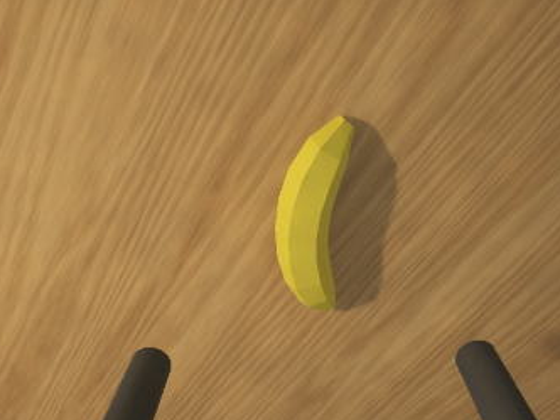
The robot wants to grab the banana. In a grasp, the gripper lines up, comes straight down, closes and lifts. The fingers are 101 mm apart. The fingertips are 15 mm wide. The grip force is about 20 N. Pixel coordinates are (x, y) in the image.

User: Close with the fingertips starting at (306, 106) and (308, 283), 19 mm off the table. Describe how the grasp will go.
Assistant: A finger hits the banana on the way in.
